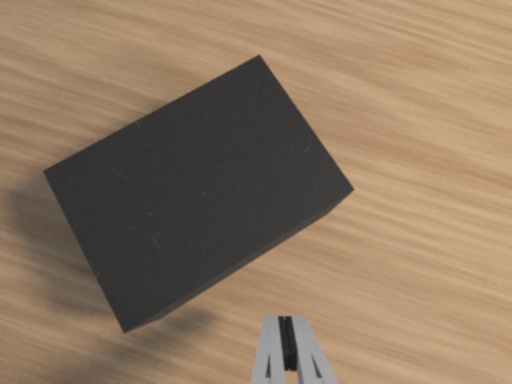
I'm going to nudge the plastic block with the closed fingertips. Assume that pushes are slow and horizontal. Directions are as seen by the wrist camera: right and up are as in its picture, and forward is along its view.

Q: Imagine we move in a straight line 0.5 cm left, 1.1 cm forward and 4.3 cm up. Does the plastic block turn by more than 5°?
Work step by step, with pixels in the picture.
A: The push goes from (284, 324) to (267, 188).
In the picture, it goes mostly up.
The center of mass is at (206, 196). Projected to the push's height, it's at (202, 188).
The push's line passes right of the center of mass.
Pushing up, right of the center of mass, turns it counterclockwise.
Answer: Yes.

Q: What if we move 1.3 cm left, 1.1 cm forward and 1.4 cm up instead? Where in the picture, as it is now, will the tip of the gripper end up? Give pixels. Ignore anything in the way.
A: (242, 271)

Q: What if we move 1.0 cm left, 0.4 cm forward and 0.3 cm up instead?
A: (253, 312)

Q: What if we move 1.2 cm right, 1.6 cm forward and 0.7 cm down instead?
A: (313, 326)
